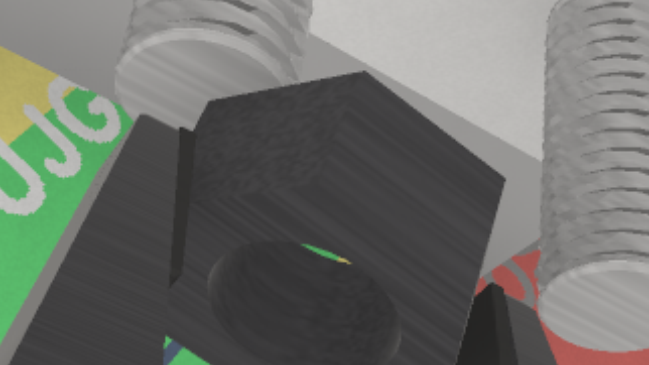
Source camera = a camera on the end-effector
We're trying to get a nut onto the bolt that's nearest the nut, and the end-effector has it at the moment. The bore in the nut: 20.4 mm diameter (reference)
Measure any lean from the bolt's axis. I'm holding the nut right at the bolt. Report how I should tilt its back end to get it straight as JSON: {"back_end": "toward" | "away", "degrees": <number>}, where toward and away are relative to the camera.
{"back_end": "away", "degrees": 6}
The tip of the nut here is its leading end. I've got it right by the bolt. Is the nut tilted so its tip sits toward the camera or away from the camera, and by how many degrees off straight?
Tip away from the camera, 6°
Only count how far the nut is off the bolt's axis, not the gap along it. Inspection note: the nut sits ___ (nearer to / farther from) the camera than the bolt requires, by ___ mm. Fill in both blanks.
Farther from, 7.2 mm
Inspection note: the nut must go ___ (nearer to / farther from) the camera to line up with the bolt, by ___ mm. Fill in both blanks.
Nearer to, 7.2 mm
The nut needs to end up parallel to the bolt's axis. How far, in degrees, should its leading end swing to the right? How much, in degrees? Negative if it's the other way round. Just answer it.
-10
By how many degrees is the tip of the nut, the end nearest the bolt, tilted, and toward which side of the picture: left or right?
10° to the right
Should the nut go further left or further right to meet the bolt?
left
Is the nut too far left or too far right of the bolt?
right
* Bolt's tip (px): [204, 101]
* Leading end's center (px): [347, 199]
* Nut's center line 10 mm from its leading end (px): [322, 264]
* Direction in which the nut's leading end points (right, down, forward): [0.27, -0.73, 0.63]
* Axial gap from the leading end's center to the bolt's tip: 3.9 mm
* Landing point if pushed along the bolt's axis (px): [351, 171]
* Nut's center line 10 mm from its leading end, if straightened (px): [337, 274]
